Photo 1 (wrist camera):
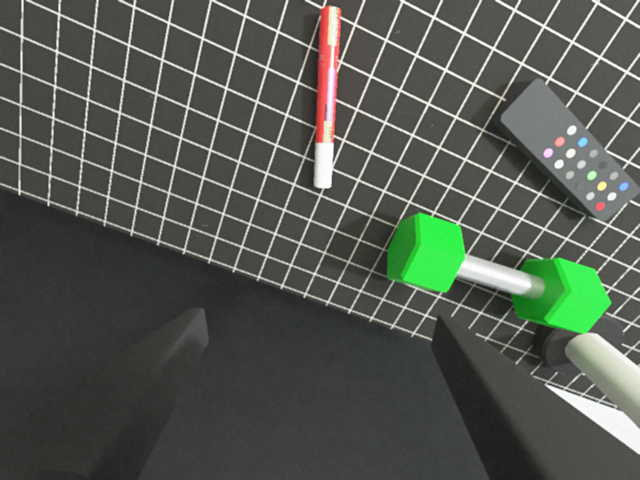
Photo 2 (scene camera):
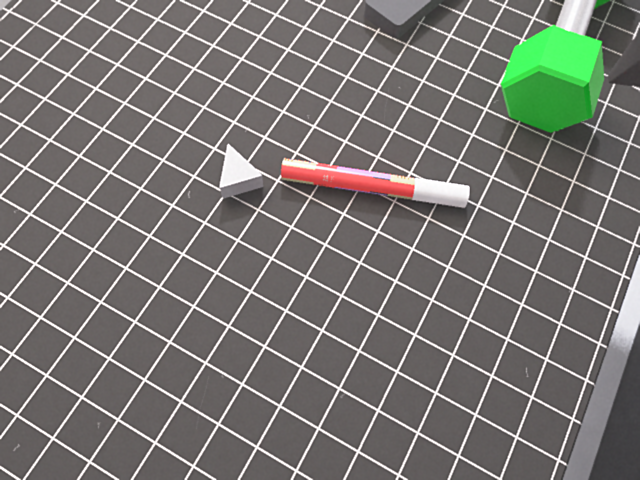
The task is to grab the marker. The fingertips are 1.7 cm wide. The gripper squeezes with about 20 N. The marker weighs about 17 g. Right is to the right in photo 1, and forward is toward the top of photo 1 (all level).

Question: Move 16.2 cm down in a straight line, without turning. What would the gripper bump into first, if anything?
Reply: Nothing
